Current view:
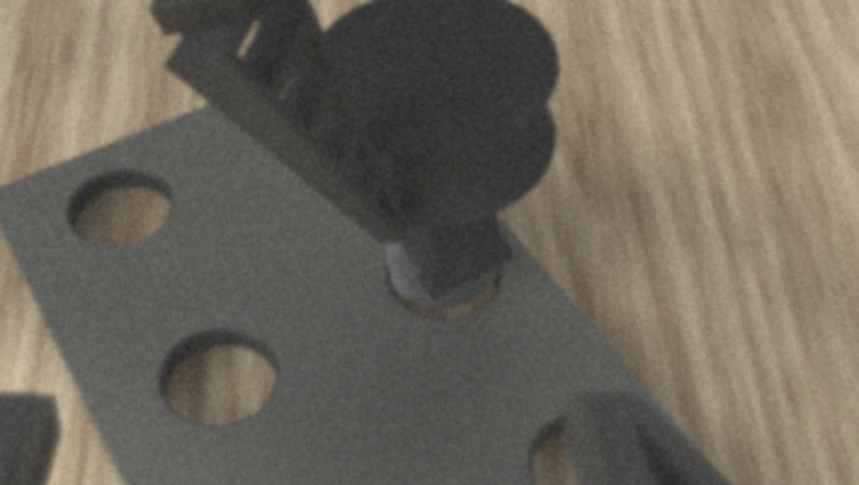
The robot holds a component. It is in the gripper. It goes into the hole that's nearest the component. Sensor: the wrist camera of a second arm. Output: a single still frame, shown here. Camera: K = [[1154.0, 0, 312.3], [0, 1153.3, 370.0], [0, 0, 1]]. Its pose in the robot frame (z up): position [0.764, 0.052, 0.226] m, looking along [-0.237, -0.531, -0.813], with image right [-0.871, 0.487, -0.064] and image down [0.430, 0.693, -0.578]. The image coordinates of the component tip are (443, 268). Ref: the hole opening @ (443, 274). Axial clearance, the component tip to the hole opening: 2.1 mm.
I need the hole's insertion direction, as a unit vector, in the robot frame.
[0.00, 0.00, -1.00]

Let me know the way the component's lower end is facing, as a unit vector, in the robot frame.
[-0.06, 0.04, -1.00]

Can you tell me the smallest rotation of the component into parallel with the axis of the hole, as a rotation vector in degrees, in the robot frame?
[-2, -3, 0]

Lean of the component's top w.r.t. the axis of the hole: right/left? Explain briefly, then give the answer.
Lower end at (443, 268)
50 mm back along its center line: (432, 110)
If it were straight, that would be at (450, 110)
The difference has a component of 17.6 px left
At about 4.91 px/mm, that's 17.6 / 4.91 = 3.6 mm
Its top leans asin(3.6 / 50) = 4° that way, so its lower end points right
So: Left
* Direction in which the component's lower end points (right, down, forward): [0.13, 0.58, 0.80]
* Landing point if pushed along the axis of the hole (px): (443, 274)
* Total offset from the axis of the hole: 0.1 mm
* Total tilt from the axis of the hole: 4°
